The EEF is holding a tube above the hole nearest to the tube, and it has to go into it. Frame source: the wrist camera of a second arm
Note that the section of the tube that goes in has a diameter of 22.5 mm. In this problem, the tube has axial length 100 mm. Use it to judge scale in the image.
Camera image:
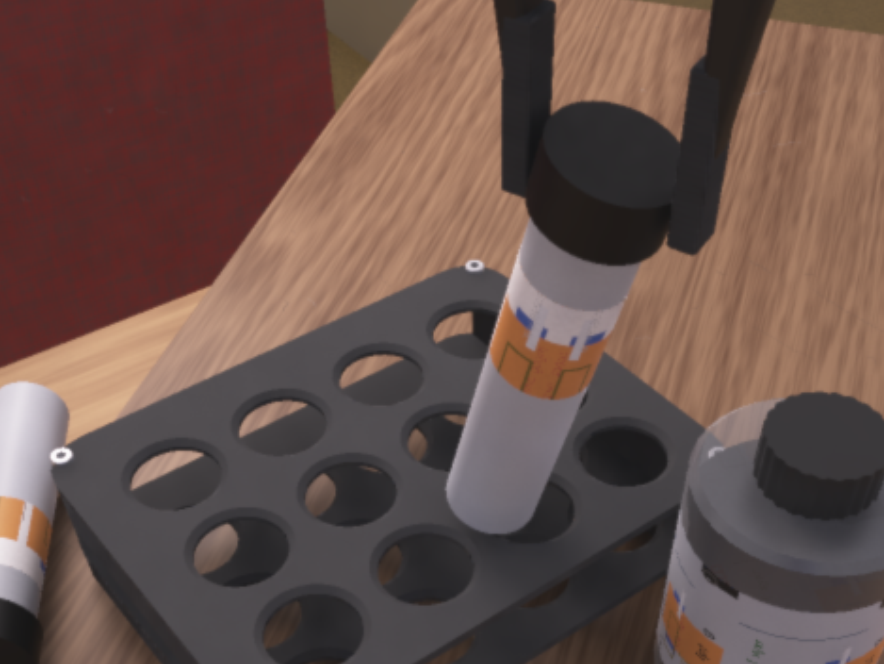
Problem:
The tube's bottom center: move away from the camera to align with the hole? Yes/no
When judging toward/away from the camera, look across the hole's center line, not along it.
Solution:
Yes
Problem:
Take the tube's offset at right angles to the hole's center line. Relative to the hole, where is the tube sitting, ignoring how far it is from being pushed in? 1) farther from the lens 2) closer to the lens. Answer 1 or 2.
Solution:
2
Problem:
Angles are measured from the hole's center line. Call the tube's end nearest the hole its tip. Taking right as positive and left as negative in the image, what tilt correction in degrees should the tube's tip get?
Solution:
12.8°
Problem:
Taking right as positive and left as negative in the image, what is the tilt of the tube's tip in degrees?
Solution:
-12.8°
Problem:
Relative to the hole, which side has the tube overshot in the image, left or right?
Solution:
Left
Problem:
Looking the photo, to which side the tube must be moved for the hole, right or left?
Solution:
Right
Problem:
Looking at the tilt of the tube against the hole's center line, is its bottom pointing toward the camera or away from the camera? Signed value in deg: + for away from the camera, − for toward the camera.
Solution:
7.6
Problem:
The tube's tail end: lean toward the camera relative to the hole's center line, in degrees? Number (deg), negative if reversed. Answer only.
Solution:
7.6
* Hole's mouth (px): (528, 505)
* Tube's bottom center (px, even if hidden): (490, 498)
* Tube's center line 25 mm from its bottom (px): (514, 433)
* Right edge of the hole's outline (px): (575, 506)
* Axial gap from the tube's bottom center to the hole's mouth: 5.2 mm
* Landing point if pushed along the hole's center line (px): (489, 513)
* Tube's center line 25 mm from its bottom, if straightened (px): (490, 420)
